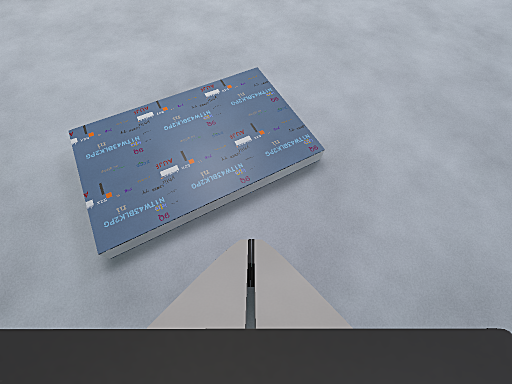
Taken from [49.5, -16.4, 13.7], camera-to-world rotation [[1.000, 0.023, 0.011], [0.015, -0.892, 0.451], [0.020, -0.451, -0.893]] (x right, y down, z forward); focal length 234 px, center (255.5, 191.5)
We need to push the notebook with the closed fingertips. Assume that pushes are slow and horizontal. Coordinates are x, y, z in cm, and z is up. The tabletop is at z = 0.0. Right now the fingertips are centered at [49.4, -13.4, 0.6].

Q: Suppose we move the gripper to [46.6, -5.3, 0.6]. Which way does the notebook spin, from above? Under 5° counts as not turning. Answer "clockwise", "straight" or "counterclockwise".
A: counterclockwise

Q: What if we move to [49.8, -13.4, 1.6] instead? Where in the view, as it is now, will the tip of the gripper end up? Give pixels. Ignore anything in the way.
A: [258, 245]

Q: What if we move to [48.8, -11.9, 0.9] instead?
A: [241, 222]

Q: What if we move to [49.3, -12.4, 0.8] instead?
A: [249, 232]
